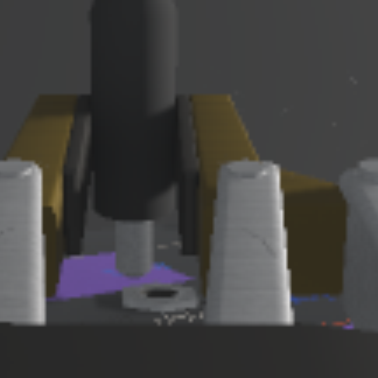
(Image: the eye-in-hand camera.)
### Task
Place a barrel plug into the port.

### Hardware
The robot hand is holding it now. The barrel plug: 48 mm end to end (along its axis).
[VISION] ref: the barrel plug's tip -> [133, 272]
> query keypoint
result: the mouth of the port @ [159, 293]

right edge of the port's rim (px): [178, 293]
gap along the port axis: 2.4 mm
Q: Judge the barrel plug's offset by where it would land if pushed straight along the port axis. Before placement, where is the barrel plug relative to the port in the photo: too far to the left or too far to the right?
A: It's too far to the left.
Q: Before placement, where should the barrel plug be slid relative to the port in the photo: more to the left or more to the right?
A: It should be slid more to the right.
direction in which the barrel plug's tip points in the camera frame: [0.00, 0.97, 0.26]
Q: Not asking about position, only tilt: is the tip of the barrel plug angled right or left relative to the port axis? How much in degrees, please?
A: right, 1°
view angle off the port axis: 74°
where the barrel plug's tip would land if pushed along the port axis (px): [133, 287]
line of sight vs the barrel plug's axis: 65°
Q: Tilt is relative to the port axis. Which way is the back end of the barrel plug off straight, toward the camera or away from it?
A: Toward the camera, by 11°.
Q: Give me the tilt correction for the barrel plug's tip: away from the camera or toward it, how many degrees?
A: Toward the camera, 11°
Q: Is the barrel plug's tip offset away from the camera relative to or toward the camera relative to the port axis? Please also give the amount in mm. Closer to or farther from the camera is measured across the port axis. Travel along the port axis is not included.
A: away, 2.8 mm
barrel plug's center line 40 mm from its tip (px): [133, 16]
